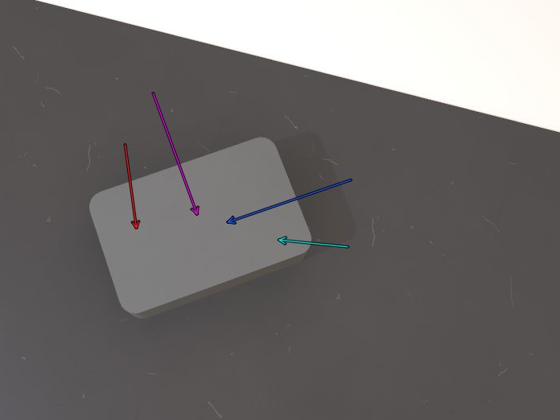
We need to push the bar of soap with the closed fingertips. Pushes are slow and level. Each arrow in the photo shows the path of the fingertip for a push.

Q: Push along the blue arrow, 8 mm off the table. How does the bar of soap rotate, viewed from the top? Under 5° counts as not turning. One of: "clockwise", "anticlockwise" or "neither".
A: neither
